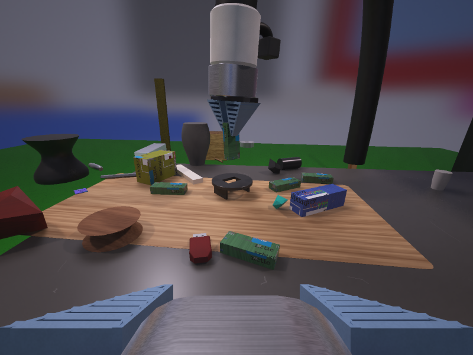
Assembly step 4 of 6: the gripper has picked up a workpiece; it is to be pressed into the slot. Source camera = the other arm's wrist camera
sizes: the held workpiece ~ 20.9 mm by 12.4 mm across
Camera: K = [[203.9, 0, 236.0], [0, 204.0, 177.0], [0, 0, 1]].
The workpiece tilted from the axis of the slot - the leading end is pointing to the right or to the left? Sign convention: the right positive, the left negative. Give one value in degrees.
3
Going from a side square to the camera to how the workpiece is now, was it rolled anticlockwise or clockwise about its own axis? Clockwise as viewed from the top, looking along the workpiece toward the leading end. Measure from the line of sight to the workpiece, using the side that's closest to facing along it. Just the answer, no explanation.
Anticlockwise
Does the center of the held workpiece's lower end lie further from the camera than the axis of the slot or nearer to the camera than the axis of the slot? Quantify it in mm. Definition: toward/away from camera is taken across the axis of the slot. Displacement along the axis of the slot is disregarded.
Hard to tell from this view: probably between 6.0 mm nearer and 13.0 mm further. I'd look again from closer, or from another side.
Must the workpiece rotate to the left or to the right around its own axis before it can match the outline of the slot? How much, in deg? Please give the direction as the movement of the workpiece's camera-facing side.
Can't tell exactly from this view: probably between 17° left and 18° right. A closer look or another angle would help.
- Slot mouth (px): (231, 179)
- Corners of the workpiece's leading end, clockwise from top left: (224, 159), (235, 156), (240, 158), (229, 160)
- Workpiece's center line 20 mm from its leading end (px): (231, 145)
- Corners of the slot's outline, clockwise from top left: (221, 179), (234, 176), (241, 179), (228, 183)
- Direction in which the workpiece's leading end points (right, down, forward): [0.04, 0.94, 0.33]
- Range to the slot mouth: 33.0 cm
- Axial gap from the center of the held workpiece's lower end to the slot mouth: 35.9 mm
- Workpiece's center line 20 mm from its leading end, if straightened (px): (232, 145)
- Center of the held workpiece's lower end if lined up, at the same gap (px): (231, 158)
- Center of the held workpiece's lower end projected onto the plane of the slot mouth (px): (232, 180)
